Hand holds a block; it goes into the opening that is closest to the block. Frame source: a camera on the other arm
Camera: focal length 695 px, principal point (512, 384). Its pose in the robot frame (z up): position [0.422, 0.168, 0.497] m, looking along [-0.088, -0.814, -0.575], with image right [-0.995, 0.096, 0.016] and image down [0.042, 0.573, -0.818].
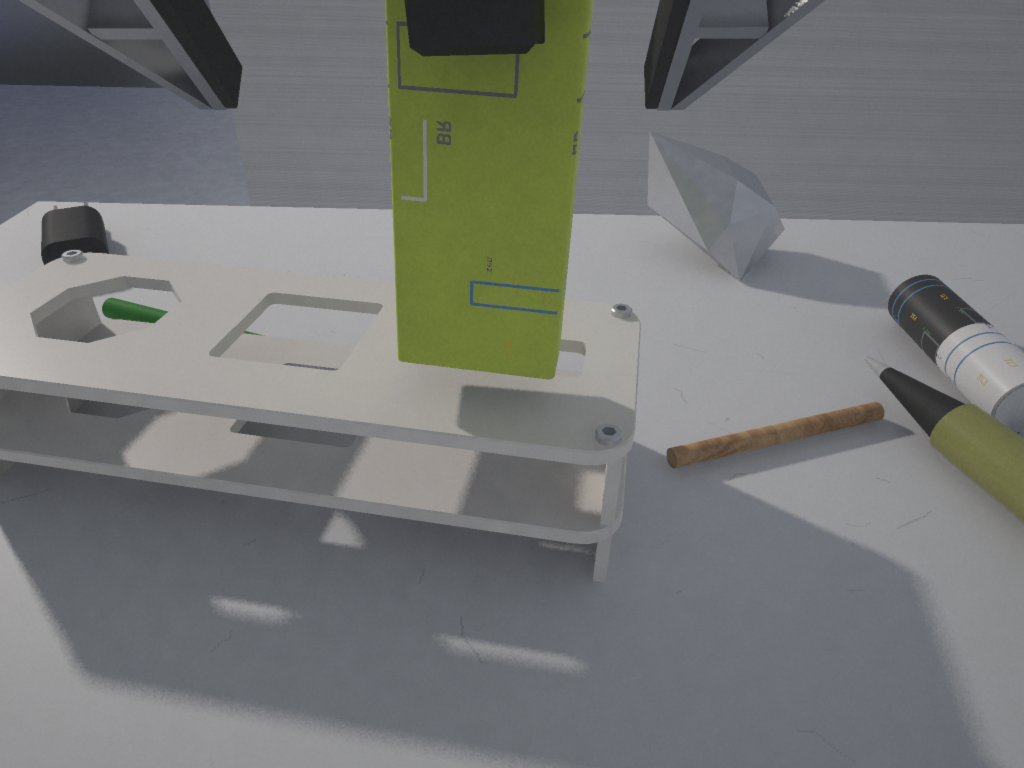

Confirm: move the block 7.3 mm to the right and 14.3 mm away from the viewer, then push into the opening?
No. Swing the block's upper end 2.1° to the left and 4.6° toward the viewer, pivoting on its leading end. Then make that move, and slide it straight in.

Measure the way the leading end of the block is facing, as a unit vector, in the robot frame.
[0.04, 0.08, -1.00]

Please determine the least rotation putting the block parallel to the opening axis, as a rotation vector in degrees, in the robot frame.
[-4, 2, 0]

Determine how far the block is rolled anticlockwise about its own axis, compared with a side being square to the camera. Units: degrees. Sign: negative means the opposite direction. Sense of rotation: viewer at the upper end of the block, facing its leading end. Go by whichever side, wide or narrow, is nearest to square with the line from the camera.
-9.9

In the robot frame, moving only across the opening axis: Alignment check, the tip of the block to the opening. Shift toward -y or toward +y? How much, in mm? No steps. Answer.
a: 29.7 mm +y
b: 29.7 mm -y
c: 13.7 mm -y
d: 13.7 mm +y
c

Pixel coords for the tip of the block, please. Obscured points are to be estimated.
(480, 355)

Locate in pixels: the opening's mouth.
(511, 351)

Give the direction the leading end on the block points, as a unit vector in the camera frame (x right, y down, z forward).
[-0.05, 0.86, 0.51]

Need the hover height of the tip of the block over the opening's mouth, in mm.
8.0 mm

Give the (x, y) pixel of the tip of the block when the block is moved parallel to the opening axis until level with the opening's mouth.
(480, 384)
